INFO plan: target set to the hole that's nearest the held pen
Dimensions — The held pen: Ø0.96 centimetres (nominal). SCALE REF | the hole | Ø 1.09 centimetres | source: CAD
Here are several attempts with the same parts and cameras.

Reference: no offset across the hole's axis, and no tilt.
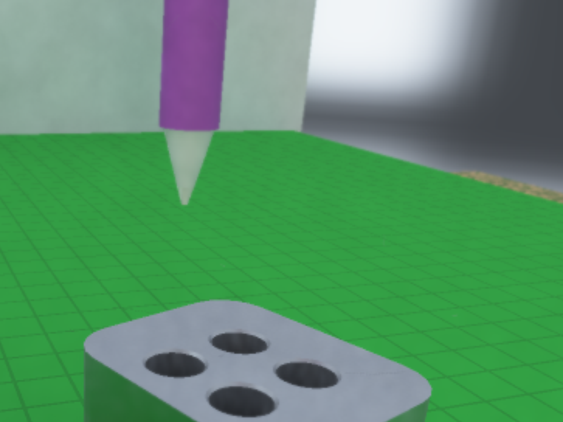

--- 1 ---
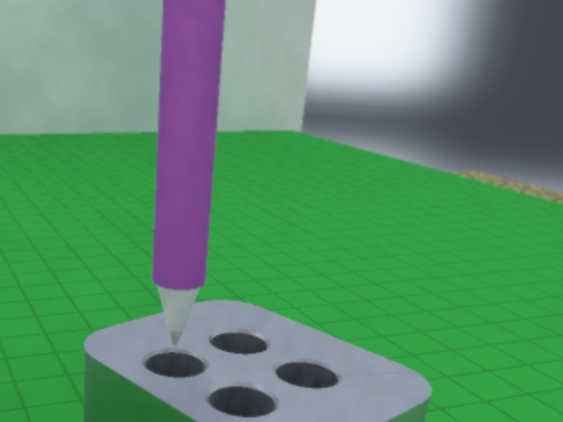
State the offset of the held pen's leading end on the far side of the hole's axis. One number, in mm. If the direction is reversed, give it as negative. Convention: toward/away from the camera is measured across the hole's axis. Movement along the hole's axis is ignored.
4.1
